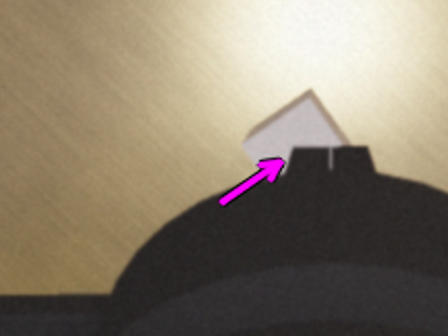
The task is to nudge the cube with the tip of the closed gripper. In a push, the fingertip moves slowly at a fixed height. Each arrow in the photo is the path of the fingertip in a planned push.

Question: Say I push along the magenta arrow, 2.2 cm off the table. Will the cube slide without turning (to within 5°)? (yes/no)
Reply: yes
